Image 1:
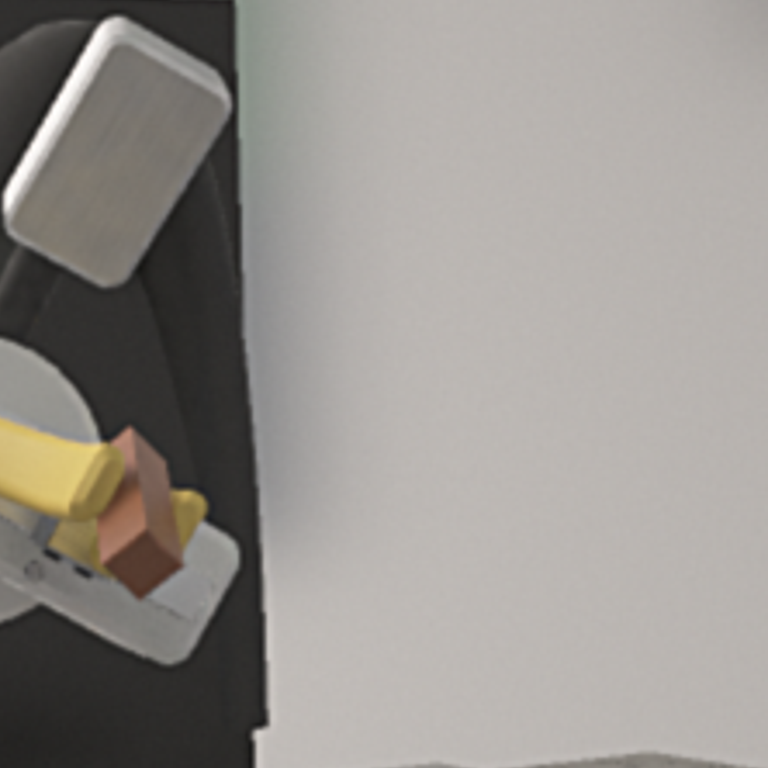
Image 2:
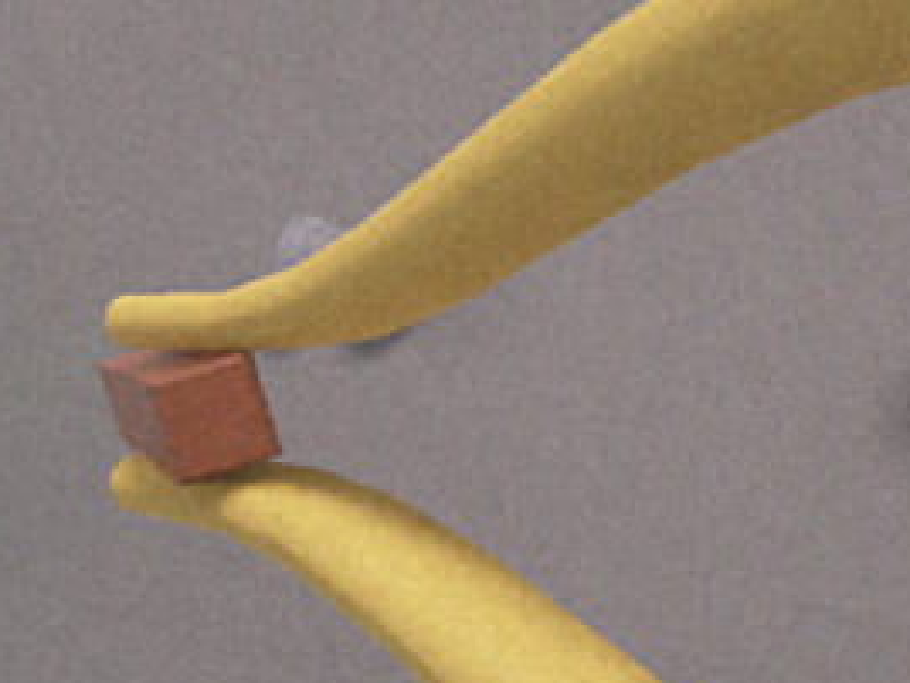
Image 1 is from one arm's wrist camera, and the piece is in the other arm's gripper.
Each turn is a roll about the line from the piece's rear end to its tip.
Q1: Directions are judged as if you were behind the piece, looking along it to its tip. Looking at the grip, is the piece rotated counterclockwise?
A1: yes
